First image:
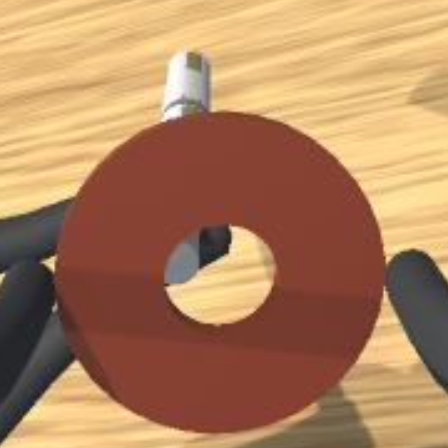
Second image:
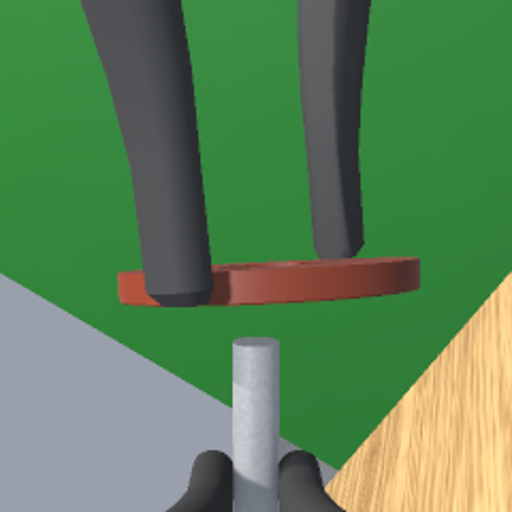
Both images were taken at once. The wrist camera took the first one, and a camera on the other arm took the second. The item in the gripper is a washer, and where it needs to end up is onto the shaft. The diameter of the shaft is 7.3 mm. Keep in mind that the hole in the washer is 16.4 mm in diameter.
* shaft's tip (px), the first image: (175, 263)
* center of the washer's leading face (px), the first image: (219, 271)
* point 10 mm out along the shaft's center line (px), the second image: (256, 276)
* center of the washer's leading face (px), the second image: (269, 294)
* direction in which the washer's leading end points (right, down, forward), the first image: [-0.09, -0.25, 0.96]
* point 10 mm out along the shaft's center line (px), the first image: (173, 289)

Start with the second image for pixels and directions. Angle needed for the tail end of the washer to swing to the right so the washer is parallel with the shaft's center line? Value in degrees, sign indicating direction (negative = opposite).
3

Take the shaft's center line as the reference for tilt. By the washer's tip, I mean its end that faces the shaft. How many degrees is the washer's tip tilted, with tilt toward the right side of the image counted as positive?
3°
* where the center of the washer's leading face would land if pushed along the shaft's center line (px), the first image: (218, 255)
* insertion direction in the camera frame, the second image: [0.00, 0.95, 0.30]

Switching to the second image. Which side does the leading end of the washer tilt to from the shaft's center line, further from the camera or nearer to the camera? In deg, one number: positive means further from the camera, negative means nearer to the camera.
-7

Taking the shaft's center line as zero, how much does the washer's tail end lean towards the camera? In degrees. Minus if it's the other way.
-7
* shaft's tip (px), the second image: (256, 341)
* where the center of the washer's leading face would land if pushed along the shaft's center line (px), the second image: (269, 333)
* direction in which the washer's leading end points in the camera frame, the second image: [0.05, 0.98, 0.19]

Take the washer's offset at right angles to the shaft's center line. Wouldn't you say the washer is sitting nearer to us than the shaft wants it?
No

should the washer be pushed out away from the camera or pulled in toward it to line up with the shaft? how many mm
pulled in toward the camera, 6 mm

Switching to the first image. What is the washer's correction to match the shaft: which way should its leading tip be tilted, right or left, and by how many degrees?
Right, 4 degrees
